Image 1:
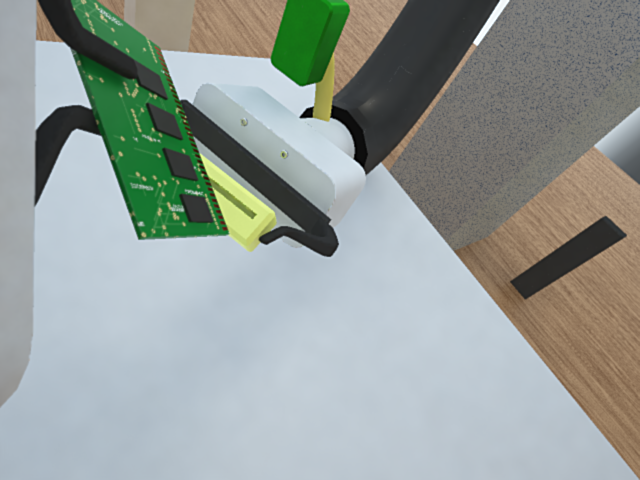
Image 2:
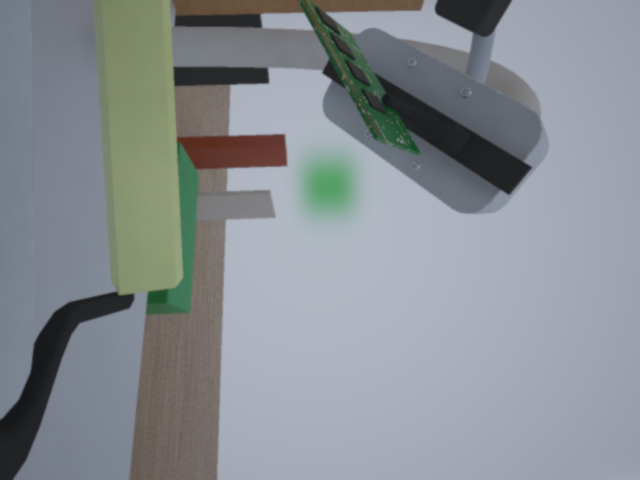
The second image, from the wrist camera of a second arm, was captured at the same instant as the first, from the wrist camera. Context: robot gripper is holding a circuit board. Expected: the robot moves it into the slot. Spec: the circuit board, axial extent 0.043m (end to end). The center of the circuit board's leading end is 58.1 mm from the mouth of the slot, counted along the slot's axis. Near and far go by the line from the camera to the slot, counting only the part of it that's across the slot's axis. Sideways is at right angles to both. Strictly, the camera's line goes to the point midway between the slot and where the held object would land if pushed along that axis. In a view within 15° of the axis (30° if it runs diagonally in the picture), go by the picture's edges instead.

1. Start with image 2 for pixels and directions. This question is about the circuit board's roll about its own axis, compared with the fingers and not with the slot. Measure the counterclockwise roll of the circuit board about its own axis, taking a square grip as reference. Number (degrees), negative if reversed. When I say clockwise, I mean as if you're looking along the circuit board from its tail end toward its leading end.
23
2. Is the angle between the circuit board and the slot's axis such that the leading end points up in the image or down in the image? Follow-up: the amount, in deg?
up, 9°
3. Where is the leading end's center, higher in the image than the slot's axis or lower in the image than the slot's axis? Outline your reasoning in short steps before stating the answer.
Leading end at (332, 60), slot at (168, 87)
Gap along the axis ≈ 58.1 mm
Pushed straight in, it lands at (163, 20)
Its miss has a component of 66.5 px up in the image
Scale that way ≈ 3.92 px/mm
Offset = 66.5 / 3.92 = 17.0 mm
Final answer: higher
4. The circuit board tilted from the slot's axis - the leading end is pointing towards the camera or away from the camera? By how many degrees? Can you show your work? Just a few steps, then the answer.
Leading end at (332, 60)
30 mm back along its center line: (369, 83)
If it were straight, that would be at (392, 74)
The difference has a component of 16.0 px away from the camera
At about 1.59 px/mm, that's 16.0 / 1.59 = 10.1 mm
Its tail end leans asin(10.1 / 30) = 20° that way, so its leading end points towards the camera
Final answer: towards, 20°
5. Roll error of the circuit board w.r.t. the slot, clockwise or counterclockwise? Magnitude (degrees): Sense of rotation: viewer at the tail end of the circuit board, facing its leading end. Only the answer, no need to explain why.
clockwise, 31°
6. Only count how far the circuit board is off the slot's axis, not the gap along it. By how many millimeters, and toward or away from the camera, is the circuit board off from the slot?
8.4 mm away from the camera.
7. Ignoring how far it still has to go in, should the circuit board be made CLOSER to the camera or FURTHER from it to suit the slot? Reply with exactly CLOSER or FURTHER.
CLOSER
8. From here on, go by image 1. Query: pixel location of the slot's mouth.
(200, 173)
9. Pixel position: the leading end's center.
(192, 140)
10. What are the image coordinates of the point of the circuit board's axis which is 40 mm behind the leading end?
(101, 102)
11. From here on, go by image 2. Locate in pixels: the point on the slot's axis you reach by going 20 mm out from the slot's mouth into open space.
(236, 97)
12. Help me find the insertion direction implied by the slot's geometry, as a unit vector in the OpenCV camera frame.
[-0.83, 0.06, -0.55]
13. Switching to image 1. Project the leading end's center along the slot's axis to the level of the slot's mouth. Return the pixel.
(225, 199)
